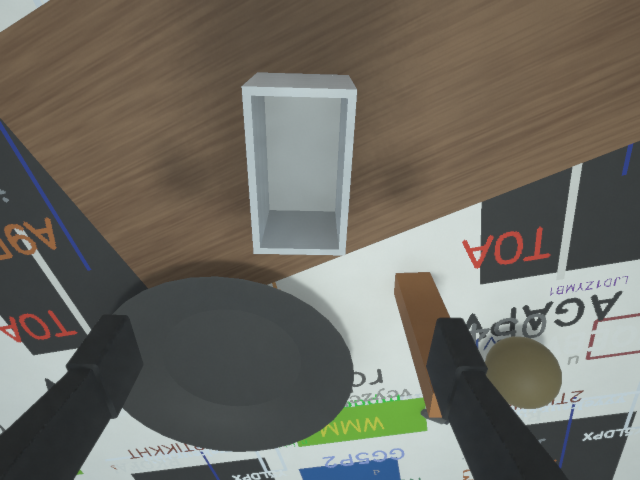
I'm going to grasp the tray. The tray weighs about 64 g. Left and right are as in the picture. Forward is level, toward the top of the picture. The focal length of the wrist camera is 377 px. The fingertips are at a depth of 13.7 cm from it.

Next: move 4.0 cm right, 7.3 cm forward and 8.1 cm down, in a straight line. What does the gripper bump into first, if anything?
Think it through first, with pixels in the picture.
Path of the gripper's tip: [284, 342] to [378, 91]
Height above the table: 14.3 cm to 6.3 cm
Nothing is in the way.
Answer: Nothing
